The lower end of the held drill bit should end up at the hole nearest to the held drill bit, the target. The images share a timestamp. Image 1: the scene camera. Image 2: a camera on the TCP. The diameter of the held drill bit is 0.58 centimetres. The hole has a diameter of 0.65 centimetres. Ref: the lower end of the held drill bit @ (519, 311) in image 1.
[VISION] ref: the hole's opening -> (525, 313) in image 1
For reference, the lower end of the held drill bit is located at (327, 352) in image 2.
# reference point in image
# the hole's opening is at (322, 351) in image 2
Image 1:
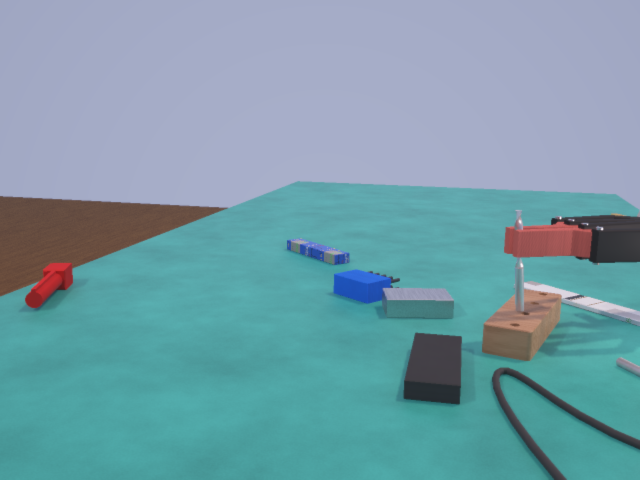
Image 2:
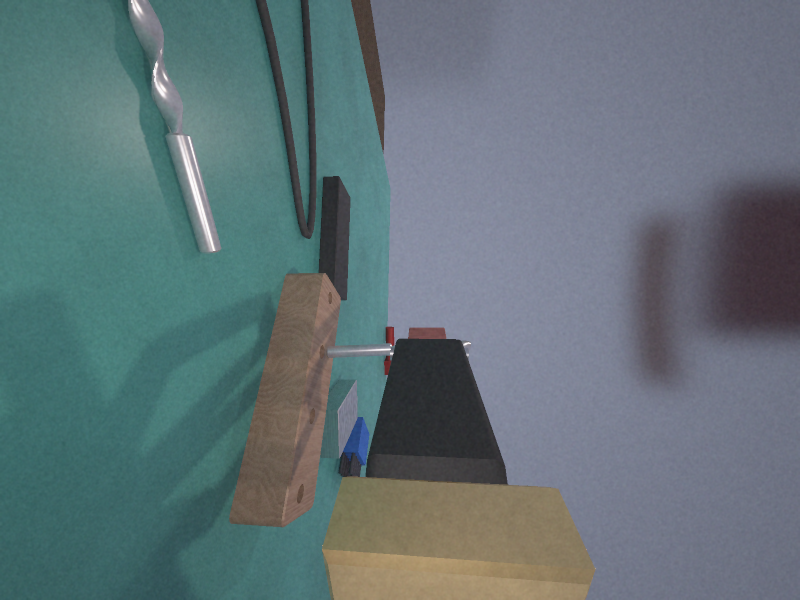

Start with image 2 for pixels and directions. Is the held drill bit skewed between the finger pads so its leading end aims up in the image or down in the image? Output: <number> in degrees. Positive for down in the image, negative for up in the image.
0.5

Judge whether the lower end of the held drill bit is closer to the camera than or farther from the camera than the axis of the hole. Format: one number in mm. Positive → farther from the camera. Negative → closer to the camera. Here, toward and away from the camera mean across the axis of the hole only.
3.7

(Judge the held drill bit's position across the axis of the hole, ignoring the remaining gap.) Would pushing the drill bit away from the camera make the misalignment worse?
Yes

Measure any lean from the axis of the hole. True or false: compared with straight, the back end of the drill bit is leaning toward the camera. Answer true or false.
false

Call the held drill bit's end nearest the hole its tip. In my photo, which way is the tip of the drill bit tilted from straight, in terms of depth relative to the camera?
Toward the camera

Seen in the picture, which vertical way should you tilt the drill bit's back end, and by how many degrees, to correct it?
Down, 3.4°
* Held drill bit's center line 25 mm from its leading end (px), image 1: (519, 276)
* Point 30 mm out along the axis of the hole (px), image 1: (528, 271)
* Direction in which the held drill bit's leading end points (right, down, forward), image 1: [0.08, 0.97, 0.24]
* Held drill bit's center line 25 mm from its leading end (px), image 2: (378, 349)
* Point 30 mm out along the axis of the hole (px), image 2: (384, 353)
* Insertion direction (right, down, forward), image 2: [-1.00, 0.00, 0.08]
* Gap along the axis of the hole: 1.4 mm
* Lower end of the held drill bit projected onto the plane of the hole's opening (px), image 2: (324, 352)
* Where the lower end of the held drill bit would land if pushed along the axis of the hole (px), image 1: (519, 313)
